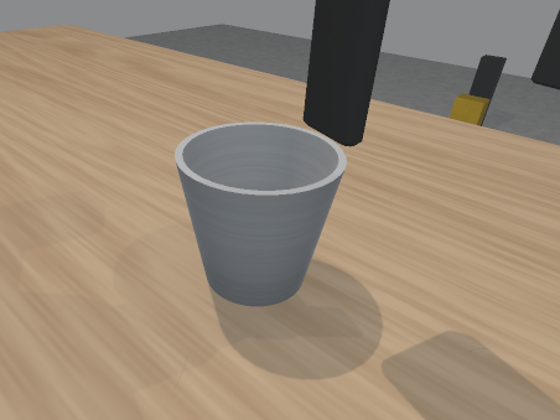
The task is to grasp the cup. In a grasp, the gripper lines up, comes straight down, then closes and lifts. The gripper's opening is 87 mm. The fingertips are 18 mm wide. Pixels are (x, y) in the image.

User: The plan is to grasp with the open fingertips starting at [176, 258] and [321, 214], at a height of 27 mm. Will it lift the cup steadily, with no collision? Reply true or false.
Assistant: true
